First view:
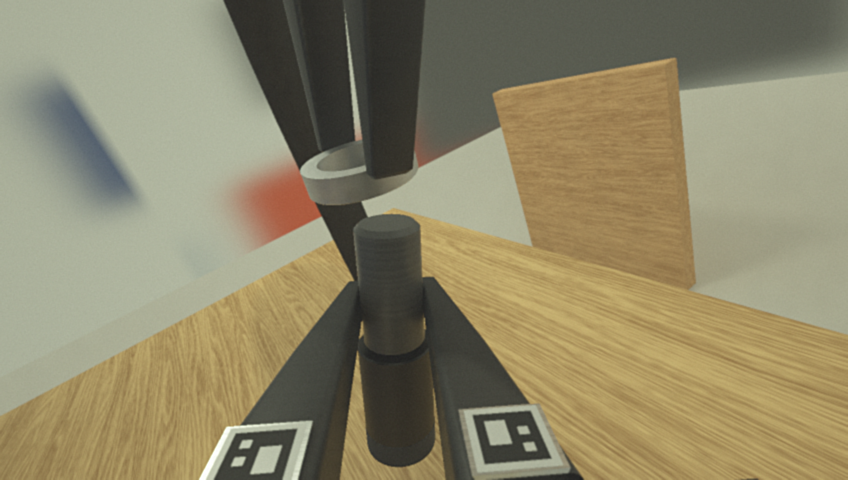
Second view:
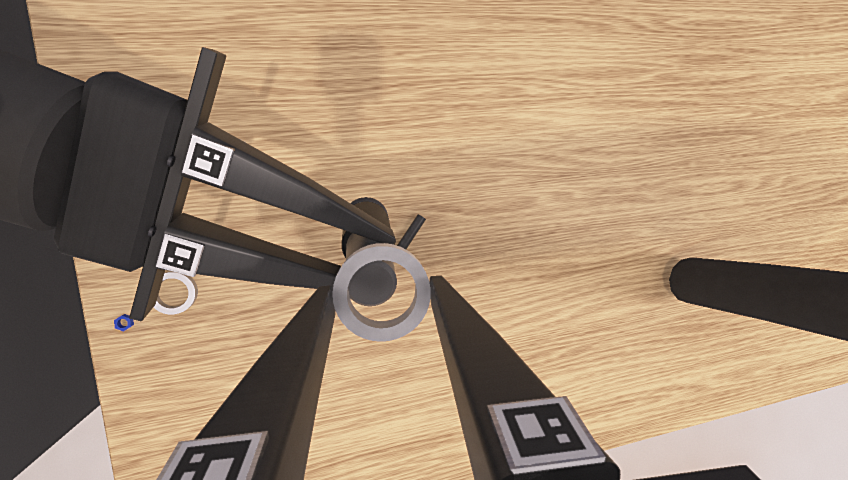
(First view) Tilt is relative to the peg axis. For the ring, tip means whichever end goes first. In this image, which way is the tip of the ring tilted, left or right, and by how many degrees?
Right, 11 degrees
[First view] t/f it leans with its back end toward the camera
true
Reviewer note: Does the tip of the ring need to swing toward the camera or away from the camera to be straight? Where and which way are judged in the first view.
The tip needs to swing 7° toward the camera.
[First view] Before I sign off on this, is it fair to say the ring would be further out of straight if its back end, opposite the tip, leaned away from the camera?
No
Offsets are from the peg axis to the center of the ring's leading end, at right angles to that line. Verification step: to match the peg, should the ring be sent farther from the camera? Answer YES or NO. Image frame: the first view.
NO
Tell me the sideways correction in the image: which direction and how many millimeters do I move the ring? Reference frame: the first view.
Right, 6.8 mm
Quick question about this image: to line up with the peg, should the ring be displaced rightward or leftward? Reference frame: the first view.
It should be displaced rightward.
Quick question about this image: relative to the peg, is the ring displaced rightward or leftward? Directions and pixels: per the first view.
It's displaced leftward.
